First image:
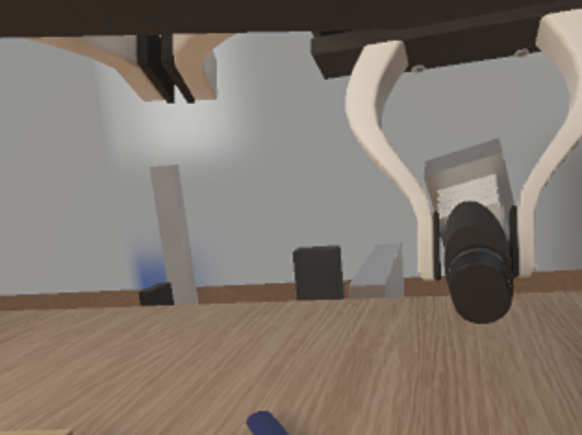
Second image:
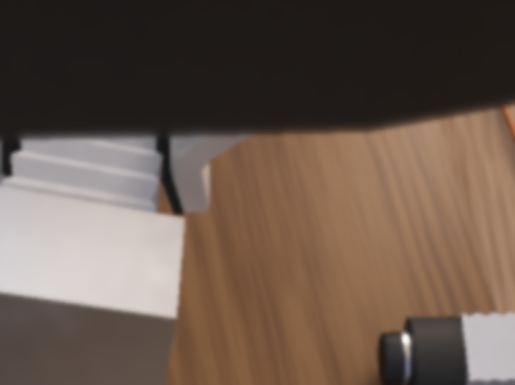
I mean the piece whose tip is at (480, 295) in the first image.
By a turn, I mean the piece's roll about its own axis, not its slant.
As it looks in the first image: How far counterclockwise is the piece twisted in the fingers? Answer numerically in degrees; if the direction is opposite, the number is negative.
13
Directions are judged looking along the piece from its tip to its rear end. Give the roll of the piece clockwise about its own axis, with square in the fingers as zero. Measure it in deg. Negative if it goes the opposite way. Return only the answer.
-13
